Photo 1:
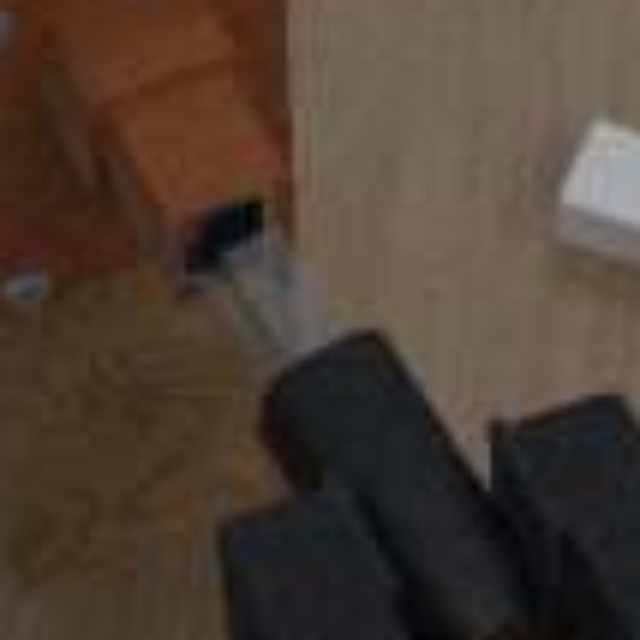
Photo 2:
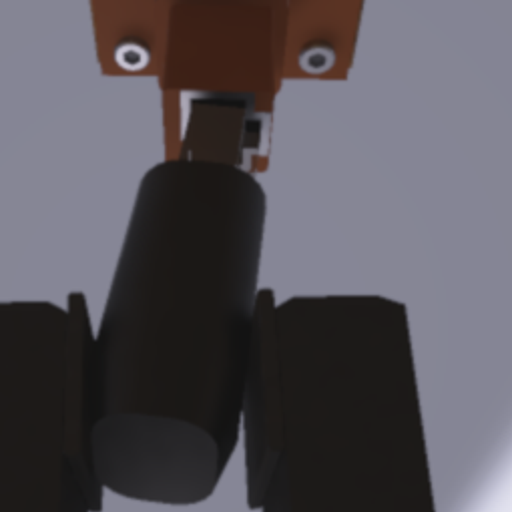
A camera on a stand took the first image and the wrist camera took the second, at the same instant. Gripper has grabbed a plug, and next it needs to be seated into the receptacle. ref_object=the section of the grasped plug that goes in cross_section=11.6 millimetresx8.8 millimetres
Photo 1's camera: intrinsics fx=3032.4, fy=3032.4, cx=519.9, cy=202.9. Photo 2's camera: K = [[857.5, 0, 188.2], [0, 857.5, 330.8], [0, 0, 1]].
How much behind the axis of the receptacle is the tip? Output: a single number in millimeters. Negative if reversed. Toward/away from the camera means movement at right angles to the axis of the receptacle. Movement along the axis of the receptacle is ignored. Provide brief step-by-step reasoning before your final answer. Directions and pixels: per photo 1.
Photo 1: tip at (244, 265), receptacle at (233, 242)
Photo 2: tip at (216, 144), receptacle at (217, 133)
Let g be the gap along the axis, d the offset away from photo 1's camera, and s the offset to the right in photo 1
s ≈ -0.2 mm
In photo 1 it looks 2.6 mm out along the axis: 0.83 g + 0.56 d = 2.6
In photo 2 it looks 1.4 mm out along the axis: 0.71 g - 0.68 d + 0.19 s = 1.4
Solving: g = 2.7 mm, d = 0.7 mm
Answer: 0.7
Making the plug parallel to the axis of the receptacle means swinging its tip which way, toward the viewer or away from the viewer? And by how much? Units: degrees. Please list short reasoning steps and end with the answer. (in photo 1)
Tip at (244, 265)
30 mm back along its center line: (395, 501)
If it were straight, that would be at (372, 488)
The difference has a component of 28.3 px away from the viewer
At about 4.81 px/mm, that's 28.3 / 4.81 = 5.9 mm
Its tail end leans asin(5.9 / 30) = 11° that way, so its tip points toward the viewer
Answer: Away, 11 deg
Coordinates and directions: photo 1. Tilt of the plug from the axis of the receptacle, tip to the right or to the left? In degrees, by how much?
Left, 2 deg
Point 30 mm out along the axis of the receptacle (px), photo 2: (209, 330)
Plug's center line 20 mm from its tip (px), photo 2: (195, 250)
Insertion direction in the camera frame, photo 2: [0.04, -0.85, 0.53]
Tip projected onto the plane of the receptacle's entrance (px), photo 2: (217, 129)
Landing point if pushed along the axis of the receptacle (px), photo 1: (234, 246)
